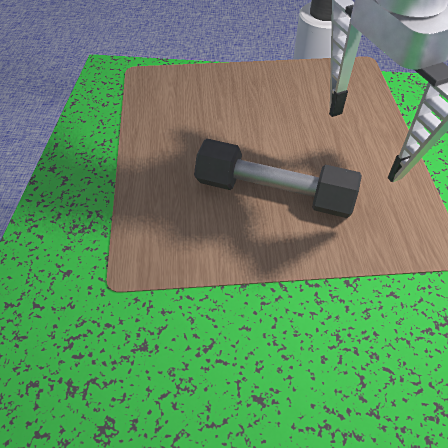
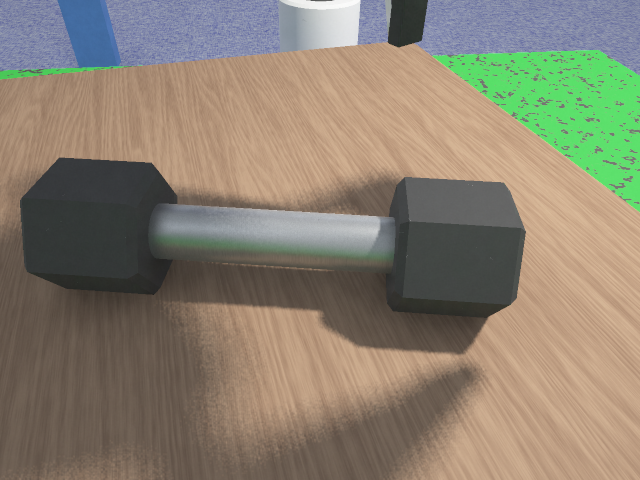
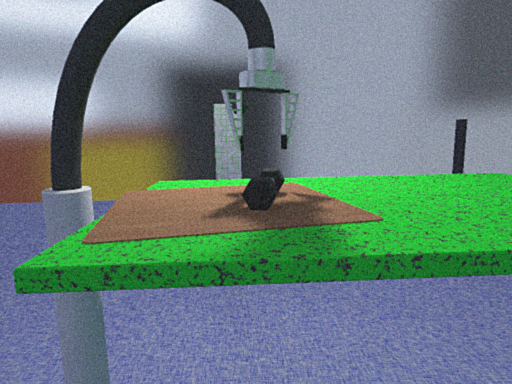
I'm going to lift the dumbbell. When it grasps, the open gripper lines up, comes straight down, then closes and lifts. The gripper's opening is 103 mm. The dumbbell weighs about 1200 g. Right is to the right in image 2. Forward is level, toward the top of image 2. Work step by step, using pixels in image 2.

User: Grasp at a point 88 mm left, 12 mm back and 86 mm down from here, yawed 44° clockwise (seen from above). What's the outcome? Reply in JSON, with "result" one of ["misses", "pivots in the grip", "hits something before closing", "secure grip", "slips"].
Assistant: Open fingertips: (251, 375) and (293, 208)
Their height above the table: 4 mm
Way in: clear.
The fingers overlap it by 34 mm from their tips.
Width at the pads: 24 mm
Once gripped, the pads press on it head-on.
Weight: about 1200 g
Center of mass: (274, 238), 0 mm horizontally from the middle of where it's gripped
The pads can hold that.
Answer: {"result": "secure grip"}
